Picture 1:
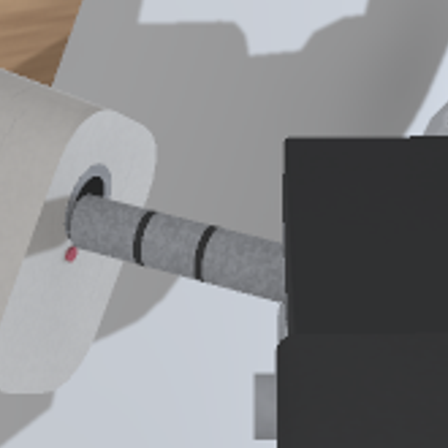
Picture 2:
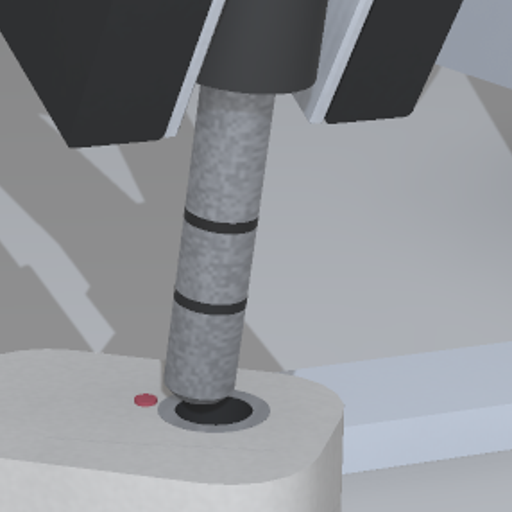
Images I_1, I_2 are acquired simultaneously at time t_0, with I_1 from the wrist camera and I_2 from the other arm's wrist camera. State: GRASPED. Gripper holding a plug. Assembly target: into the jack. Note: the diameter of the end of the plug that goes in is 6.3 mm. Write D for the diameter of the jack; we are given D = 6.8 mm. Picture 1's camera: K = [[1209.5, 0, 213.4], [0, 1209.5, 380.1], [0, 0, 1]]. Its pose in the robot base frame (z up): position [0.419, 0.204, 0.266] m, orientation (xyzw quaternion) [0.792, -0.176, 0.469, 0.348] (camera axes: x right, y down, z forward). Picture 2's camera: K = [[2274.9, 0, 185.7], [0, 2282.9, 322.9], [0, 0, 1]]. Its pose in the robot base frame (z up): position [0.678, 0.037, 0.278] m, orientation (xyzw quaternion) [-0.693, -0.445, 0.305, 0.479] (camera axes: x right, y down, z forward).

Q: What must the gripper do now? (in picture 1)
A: Swing the plug's rear end 7.1 deg toward the bottom of the picture, pivoting on its tip. Move the plug 2.2 mm toward the top of the picture and 2.2 mm further from the camera. Then guide it straight in.
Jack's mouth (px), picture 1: (88, 203)
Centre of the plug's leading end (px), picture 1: (76, 219)
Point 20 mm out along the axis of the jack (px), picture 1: (236, 264)
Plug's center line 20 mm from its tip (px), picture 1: (234, 260)
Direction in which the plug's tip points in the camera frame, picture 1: [-0.91, -0.27, 0.31]
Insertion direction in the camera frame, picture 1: [-0.87, -0.39, 0.32]
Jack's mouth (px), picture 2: (213, 410)
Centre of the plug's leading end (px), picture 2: (197, 393)
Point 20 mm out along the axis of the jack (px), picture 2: (215, 190)
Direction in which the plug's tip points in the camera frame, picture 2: [-0.12, 0.91, 0.40]
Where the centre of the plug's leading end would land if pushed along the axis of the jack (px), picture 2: (197, 397)
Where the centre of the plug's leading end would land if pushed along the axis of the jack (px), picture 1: (73, 218)
